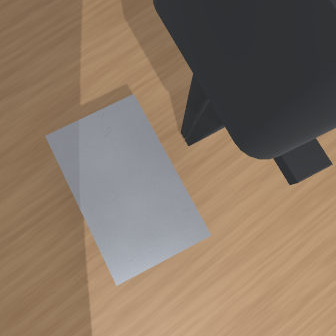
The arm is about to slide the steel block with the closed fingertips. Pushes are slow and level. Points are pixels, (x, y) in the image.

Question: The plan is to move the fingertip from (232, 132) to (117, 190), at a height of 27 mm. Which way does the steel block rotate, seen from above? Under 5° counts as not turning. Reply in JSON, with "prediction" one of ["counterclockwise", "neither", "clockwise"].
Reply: {"prediction": "neither"}
